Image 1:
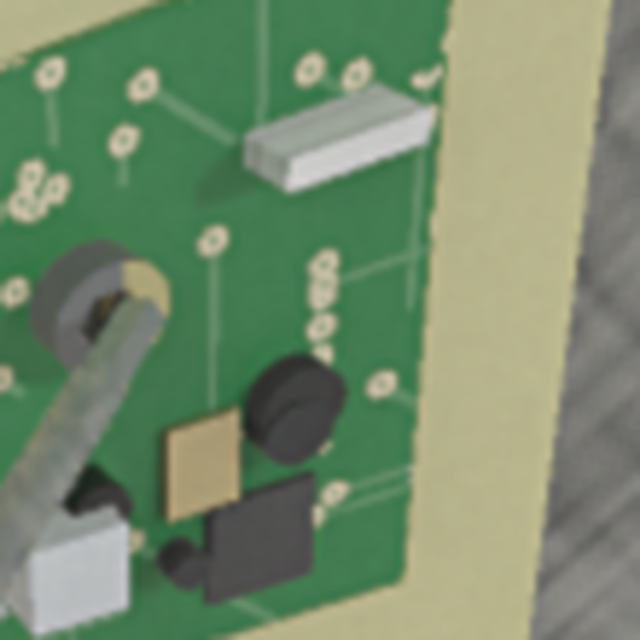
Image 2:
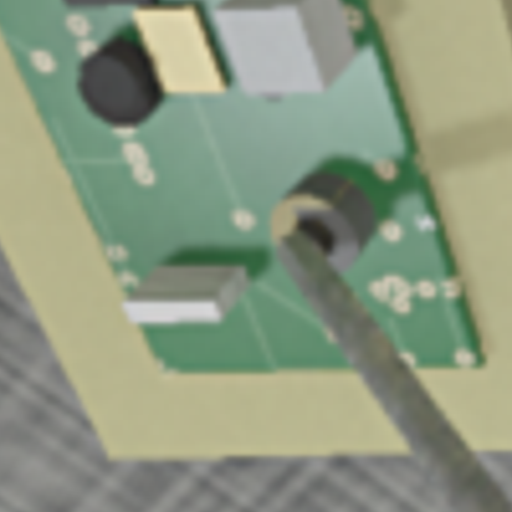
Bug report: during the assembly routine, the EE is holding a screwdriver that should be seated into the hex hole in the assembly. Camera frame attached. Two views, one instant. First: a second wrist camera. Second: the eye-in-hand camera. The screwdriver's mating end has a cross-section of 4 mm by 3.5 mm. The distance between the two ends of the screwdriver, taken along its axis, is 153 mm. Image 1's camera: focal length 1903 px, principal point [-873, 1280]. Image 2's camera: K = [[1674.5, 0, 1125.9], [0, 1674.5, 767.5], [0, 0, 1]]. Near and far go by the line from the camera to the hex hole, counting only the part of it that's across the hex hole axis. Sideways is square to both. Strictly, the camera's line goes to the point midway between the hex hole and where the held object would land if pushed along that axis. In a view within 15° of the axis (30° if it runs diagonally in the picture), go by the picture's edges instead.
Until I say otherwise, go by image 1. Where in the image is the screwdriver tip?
[137, 320]
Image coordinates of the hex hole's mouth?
[111, 320]
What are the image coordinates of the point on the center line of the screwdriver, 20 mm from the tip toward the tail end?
[56, 452]
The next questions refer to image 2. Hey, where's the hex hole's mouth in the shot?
[314, 237]
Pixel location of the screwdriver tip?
[295, 249]
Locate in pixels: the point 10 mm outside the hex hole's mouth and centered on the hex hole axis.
[276, 285]
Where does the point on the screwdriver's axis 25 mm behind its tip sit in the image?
[371, 353]
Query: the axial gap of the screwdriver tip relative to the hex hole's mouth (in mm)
2
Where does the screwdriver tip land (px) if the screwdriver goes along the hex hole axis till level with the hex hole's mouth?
[303, 239]
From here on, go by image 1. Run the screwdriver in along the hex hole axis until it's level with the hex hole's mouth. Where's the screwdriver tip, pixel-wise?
[127, 312]
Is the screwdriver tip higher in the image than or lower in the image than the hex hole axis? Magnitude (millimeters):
1 mm higher
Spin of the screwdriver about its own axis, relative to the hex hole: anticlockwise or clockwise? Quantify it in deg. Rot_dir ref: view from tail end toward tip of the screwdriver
2° clockwise
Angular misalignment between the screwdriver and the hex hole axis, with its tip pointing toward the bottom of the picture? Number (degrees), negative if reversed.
-11
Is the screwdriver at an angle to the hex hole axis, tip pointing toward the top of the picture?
yes
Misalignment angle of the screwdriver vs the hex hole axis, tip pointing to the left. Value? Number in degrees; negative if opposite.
-32
